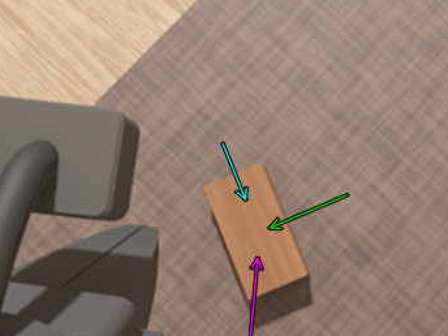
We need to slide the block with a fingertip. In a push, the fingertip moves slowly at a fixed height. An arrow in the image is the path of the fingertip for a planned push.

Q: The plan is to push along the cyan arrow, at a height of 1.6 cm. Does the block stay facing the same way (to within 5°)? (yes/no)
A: yes
